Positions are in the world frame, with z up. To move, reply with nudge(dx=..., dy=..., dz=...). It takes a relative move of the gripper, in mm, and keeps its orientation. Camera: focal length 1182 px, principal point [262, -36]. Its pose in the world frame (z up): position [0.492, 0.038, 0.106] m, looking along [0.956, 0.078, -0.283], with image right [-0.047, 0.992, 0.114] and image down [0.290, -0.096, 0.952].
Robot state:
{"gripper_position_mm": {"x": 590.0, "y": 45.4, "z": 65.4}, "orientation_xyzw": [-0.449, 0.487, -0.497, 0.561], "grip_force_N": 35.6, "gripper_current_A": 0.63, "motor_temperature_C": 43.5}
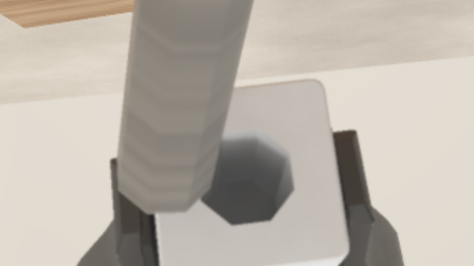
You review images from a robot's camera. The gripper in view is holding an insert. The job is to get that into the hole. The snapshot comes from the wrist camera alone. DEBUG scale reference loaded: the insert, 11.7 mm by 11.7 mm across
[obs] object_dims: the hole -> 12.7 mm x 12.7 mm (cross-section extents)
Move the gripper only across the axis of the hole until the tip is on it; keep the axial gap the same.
nudge(dx=0.0, dy=10.7, dz=0.2)
